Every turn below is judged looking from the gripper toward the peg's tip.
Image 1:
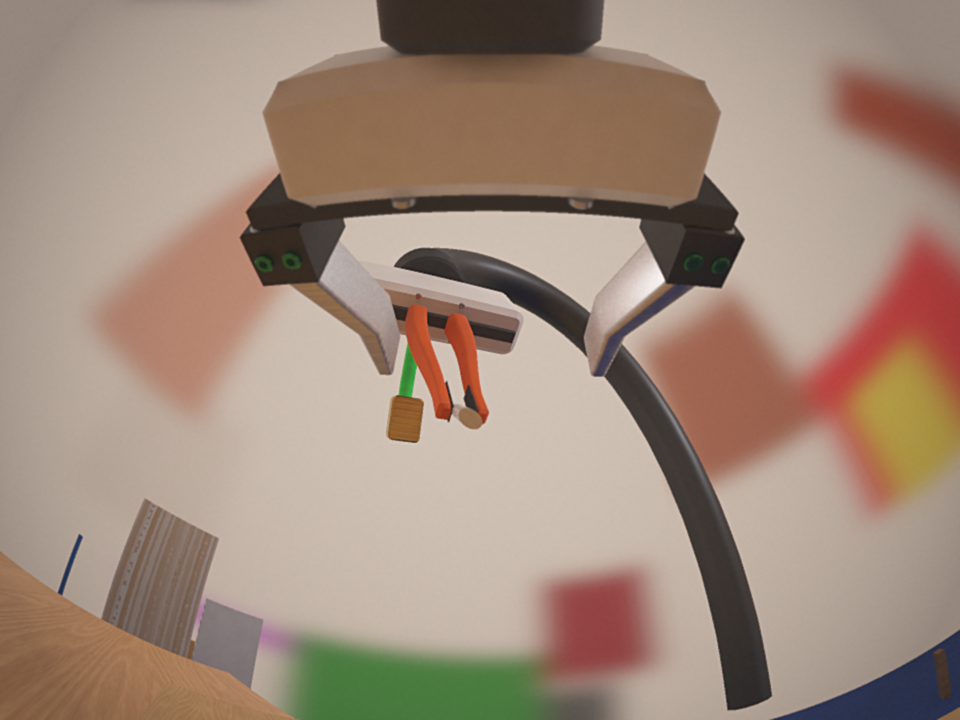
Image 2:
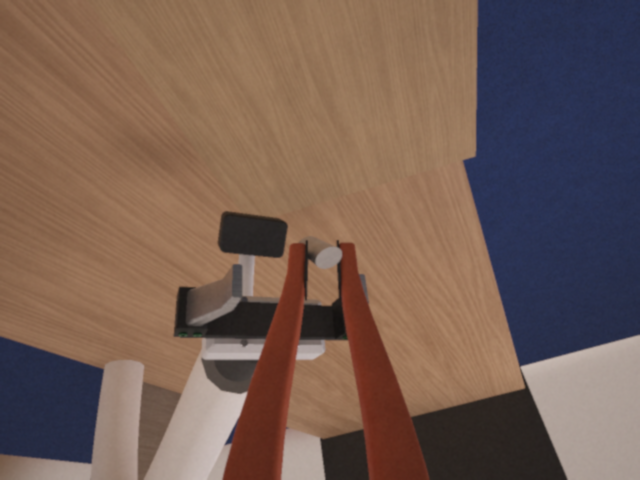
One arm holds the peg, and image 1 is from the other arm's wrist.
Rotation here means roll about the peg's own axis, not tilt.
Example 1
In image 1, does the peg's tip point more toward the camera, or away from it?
toward
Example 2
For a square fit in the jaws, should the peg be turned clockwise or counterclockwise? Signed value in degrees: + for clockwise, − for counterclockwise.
27
